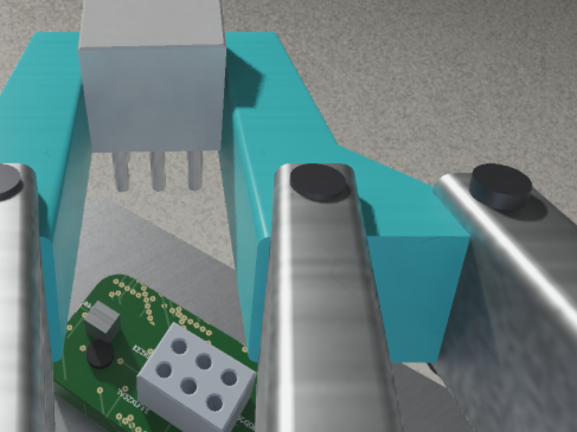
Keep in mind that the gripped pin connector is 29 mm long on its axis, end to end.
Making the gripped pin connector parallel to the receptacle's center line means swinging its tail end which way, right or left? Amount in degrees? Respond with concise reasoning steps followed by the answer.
Tip at [158, 171]
20 mm back along its center line: [154, 71]
If it were straight, that would be at [159, 73]
The difference has a component of 5.3 px left
At about 8.11 px/mm, that's 5.3 / 8.11 = 0.7 mm
Its tail end leans asin(0.7 / 20) = 2° that way, so its tip points right
So: right, 2°
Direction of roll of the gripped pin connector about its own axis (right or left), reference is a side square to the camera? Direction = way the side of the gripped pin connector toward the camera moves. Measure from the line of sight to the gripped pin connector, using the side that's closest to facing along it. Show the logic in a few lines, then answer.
Across its tip, its midline runs from [118, 172] to [198, 171]
Square to the camera, that would run from [118, 173] to [198, 170]
So it's rolled about 2° left
So: left
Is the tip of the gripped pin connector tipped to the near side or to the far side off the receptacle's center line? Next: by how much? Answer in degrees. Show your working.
If it were straight, the gripped pin connector would be seen about 37° from end-on
It's seen about 38° from end-on
Its tail end leans 38 - 37 = 1° to the far side, so its tip points to the near side
So: near side, 1°
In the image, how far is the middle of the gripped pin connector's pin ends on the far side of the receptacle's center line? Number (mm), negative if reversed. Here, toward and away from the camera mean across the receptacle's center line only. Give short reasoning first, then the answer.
Tip at [158, 171], receptacle at [196, 373]
Gap along the axis ≈ 40.9 mm
Pushed straight in, it lands at [157, 303]
Its miss has a component of 66.9 px to the far side
Scale that way ≈ 5.35 px/mm
Offset = 66.9 / 5.35 = 12.5 mm
So: 12.5
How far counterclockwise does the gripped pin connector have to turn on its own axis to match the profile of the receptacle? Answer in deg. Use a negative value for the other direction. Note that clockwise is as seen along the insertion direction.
-33
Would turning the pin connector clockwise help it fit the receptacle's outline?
Yes.
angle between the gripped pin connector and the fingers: 73°
